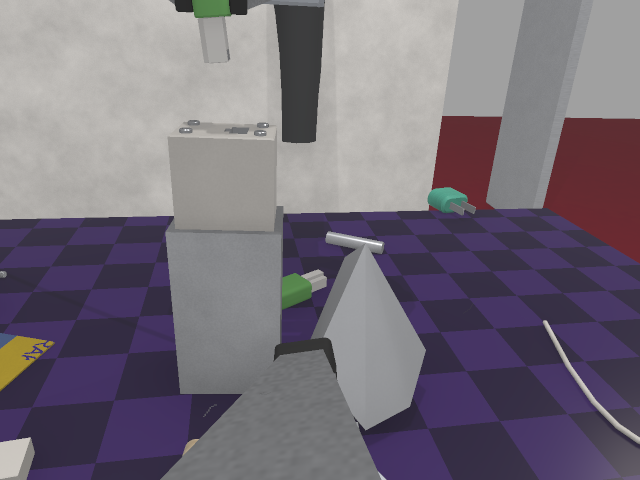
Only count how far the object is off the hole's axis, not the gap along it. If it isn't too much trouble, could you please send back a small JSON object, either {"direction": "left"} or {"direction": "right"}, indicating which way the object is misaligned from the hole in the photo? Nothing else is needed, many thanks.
{"direction": "left"}
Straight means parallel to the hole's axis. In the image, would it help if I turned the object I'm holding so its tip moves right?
No
